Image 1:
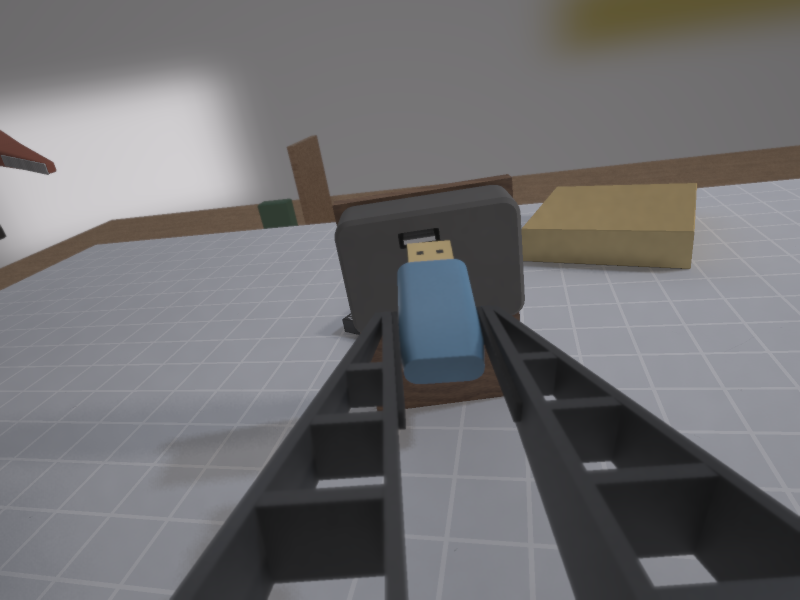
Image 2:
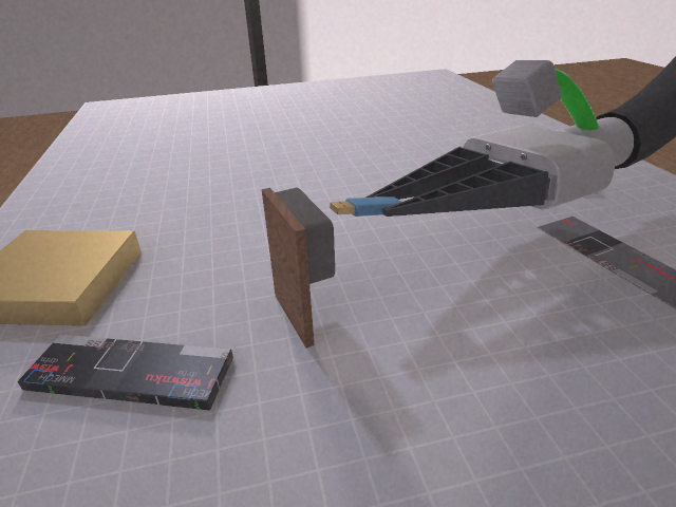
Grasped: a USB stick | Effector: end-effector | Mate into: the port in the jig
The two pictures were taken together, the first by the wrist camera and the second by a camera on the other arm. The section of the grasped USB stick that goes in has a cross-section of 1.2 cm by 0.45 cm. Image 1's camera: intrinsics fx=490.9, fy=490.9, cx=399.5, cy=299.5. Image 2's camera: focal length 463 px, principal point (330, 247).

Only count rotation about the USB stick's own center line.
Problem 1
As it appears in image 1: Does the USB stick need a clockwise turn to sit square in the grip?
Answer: Yes
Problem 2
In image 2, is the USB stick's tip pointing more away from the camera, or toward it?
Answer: Toward
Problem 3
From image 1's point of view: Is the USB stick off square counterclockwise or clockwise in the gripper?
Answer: Counterclockwise
